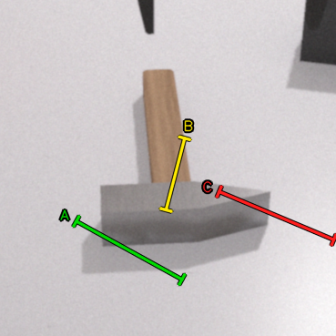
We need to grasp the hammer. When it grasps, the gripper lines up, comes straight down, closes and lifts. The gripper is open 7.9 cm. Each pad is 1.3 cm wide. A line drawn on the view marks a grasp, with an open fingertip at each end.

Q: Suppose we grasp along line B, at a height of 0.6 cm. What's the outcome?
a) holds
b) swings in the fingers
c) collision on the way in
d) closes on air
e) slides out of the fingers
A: c
